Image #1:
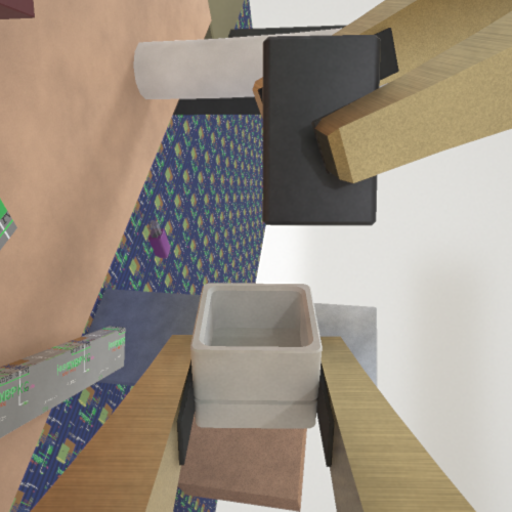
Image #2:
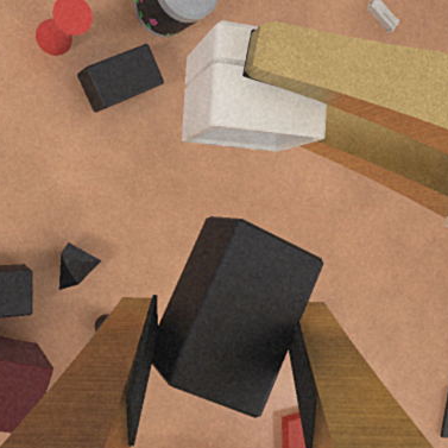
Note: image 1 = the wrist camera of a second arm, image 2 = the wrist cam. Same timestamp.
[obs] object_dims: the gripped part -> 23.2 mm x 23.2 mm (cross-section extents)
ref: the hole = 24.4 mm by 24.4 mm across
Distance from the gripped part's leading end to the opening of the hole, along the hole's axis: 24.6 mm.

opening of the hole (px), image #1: (256, 313)
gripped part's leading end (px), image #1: (315, 223)
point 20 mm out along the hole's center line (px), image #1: (257, 240)
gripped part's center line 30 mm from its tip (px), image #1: (316, 87)
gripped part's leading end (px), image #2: (263, 236)
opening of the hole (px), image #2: (249, 140)
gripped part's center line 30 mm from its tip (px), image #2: (212, 355)
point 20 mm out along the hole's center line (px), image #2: (244, 216)
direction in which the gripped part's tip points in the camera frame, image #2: [0.40, -0.91, 0.13]
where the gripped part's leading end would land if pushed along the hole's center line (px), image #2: (269, 133)
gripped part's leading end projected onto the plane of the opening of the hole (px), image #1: (309, 314)
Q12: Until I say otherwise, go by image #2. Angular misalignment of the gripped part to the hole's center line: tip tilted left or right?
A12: right
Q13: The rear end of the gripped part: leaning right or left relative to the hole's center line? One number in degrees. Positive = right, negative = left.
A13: -20
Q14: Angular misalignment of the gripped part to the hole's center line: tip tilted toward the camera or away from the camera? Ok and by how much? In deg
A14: away, 8°
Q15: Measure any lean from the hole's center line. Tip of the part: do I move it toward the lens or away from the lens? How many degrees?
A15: Toward the lens, 8°
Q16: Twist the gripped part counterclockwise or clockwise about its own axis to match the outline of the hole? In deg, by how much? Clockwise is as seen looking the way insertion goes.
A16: counterclockwise, 2°
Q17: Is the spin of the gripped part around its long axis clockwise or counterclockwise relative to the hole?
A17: clockwise
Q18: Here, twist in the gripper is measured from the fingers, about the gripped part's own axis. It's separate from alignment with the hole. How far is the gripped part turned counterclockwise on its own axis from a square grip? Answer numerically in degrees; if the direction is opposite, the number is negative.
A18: -22
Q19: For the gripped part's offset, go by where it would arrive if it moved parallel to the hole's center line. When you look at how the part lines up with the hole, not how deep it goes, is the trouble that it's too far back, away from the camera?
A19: No
